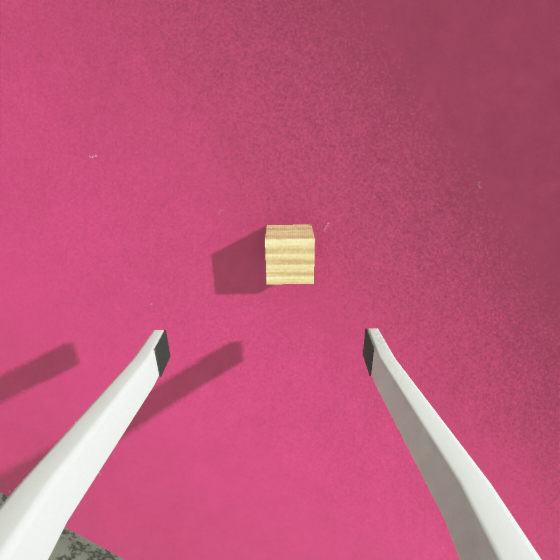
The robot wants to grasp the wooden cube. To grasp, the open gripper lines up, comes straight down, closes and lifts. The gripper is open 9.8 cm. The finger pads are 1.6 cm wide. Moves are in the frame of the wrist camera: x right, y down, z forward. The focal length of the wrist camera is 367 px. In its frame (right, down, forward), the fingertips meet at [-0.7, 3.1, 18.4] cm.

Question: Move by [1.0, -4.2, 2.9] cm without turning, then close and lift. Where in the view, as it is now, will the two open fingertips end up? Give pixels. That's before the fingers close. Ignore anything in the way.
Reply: [200, 262] and [369, 260]

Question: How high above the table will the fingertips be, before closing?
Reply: 1.4 cm

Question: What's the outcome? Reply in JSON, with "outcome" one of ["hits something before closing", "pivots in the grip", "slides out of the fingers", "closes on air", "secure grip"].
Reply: {"outcome": "secure grip"}

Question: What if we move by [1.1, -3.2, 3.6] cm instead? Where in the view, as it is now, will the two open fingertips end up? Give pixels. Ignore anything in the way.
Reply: [205, 280] and [369, 278]

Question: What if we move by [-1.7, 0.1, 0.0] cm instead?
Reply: [134, 345] and [329, 343]

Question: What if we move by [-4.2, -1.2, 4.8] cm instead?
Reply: [125, 312] and [280, 310]

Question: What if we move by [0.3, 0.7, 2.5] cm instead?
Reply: [186, 347] and [358, 346]
